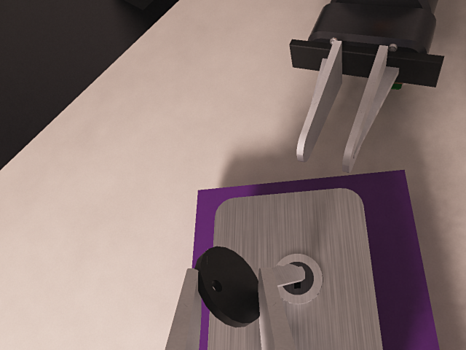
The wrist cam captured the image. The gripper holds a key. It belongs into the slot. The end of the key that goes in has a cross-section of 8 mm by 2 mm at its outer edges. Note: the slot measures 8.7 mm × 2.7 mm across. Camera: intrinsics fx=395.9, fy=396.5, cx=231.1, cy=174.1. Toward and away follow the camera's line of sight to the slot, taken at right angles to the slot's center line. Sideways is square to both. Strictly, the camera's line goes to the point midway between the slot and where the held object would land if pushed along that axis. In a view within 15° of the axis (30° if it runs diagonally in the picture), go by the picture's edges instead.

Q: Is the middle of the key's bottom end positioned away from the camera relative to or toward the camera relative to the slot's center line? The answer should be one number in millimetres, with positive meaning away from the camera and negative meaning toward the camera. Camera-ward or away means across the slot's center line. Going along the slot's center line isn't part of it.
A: 0.5
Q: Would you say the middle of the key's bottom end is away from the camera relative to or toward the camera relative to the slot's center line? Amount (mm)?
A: Away, 0.5 mm
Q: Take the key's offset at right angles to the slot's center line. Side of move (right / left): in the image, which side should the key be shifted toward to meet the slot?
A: Left
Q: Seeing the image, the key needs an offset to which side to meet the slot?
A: The left
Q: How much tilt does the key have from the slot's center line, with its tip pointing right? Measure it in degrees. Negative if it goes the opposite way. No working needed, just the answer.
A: 29
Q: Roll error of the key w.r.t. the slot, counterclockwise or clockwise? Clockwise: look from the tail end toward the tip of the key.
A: Counterclockwise
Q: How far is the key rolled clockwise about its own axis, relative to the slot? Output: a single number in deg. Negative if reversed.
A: -24
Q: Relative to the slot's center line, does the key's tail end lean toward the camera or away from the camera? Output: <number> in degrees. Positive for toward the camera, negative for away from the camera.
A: 7
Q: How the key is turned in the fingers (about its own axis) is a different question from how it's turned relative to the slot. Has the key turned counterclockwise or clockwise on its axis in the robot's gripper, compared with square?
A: Counterclockwise
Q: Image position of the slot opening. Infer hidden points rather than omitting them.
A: [297, 278]
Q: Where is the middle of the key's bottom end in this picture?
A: [301, 270]
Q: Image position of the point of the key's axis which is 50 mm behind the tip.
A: [223, 286]
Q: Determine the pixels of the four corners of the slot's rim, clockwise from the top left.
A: [293, 267], [299, 267], [300, 288], [294, 288]
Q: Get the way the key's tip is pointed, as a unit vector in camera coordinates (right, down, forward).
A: [0.62, 0.09, 0.78]
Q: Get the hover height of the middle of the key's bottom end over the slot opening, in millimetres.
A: 5.1 mm
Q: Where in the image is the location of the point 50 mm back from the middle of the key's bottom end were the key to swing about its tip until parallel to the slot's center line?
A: [280, 229]
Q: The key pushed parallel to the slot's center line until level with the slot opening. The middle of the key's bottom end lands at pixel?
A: [303, 273]
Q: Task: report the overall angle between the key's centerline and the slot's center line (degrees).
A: 29 deg
